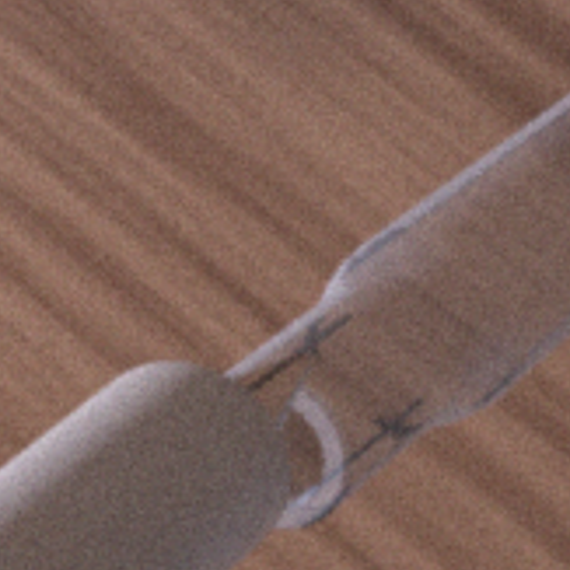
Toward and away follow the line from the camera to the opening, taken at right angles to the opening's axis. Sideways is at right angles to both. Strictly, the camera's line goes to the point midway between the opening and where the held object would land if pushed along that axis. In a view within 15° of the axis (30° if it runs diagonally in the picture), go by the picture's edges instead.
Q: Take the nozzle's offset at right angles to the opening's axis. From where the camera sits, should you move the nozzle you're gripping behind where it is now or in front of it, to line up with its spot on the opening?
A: Behind

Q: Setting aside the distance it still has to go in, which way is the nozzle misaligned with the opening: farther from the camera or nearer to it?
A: Nearer

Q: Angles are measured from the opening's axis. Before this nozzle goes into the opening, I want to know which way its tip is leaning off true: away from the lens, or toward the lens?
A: Away from the lens

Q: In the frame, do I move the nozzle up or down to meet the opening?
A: down
